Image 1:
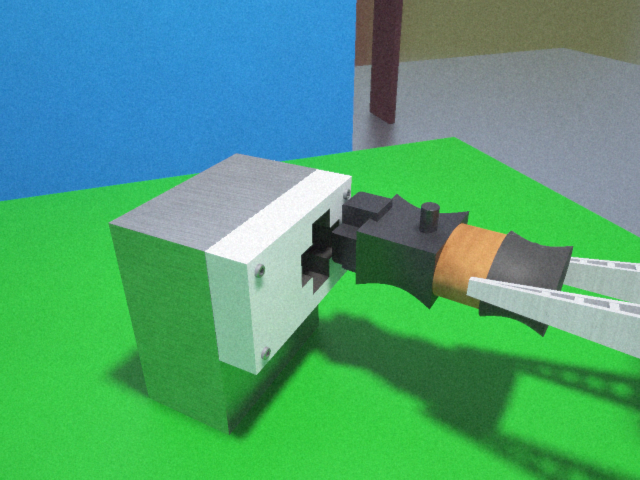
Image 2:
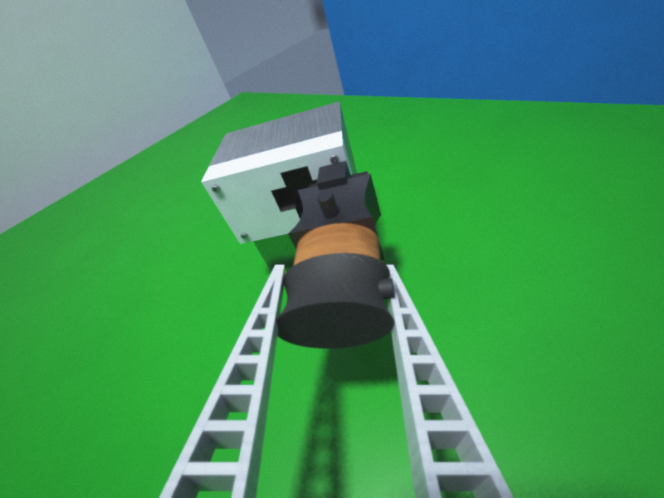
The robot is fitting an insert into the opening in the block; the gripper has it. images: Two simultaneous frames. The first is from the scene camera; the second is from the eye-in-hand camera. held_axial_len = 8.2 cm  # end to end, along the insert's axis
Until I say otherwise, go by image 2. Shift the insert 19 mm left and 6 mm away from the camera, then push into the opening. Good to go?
Not yet. Swing the insert's tail end 4 degrees right, pivoting on its tip. Then make that move, and slide it straight in.

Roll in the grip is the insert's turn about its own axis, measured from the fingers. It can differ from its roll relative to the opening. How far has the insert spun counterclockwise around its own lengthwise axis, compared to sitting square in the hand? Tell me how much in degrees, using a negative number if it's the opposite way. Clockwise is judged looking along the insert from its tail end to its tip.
17

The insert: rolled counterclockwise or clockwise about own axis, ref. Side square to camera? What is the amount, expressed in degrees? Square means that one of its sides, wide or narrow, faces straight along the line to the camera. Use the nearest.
Counterclockwise, 19 degrees
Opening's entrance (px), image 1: (321, 252)
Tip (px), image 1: (349, 229)
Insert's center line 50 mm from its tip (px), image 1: (468, 264)
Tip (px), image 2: (341, 188)
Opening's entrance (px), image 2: (303, 195)
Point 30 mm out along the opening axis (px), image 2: (300, 232)
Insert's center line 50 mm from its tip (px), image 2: (336, 259)
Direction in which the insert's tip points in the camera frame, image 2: [0.06, -0.70, 0.71]
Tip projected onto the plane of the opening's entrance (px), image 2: (341, 185)
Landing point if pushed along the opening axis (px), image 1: (344, 228)

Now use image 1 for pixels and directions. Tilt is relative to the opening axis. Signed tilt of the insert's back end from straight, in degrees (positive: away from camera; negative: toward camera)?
-3°
